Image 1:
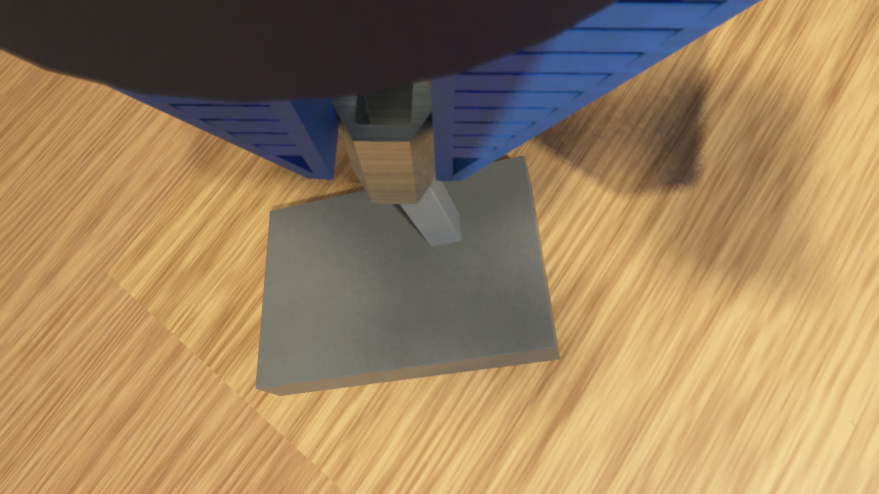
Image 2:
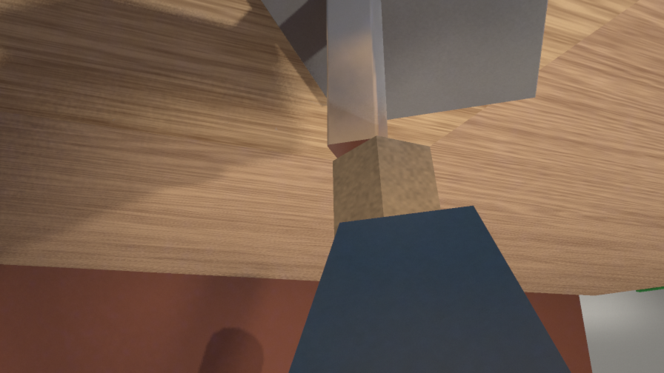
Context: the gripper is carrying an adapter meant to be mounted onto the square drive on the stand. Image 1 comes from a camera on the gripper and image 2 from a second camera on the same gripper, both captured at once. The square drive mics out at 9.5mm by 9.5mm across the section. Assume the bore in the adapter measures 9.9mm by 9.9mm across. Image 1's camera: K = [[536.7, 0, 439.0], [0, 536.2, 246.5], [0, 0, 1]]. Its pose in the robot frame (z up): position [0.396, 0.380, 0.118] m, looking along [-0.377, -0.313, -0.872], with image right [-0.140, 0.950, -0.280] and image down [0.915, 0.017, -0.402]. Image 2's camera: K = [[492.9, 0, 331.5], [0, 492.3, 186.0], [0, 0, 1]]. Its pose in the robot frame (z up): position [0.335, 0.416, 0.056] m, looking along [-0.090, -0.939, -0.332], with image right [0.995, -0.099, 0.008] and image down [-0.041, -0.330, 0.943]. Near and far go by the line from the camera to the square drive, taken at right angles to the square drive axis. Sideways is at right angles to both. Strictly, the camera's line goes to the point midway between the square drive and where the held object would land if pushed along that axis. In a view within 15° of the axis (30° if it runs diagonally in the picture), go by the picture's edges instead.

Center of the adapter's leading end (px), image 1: (396, 170)
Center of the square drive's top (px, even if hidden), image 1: (402, 162)
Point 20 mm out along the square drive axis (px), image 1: (368, 108)
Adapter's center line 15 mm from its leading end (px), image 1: (390, 132)
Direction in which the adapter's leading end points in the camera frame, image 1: [0.01, 0.35, 0.94]
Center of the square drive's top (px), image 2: (358, 151)
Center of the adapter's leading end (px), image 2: (384, 169)
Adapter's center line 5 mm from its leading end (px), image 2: (386, 192)
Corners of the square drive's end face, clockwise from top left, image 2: (326, 144), (378, 137), (389, 157), (341, 163)
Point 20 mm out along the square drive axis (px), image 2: (362, 259)
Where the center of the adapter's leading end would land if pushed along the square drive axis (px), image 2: (383, 148)
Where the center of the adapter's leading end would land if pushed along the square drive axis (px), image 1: (402, 179)

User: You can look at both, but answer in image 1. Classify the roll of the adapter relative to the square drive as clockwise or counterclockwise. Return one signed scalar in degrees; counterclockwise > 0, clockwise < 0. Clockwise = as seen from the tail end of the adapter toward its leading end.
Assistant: -5.8

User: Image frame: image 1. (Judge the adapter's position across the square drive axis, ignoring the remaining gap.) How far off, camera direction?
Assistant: 4.0 mm too close to the camera.

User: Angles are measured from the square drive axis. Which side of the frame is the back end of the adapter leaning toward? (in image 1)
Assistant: Right

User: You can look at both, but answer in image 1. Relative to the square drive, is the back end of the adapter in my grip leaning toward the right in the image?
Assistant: Yes

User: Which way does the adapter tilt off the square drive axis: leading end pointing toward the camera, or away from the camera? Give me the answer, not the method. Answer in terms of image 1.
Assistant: Away

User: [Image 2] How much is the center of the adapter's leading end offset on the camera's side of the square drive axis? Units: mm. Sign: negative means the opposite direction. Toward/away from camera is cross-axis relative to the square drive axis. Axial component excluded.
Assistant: +0.9

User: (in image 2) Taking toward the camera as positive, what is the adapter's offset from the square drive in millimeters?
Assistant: 0.9 mm
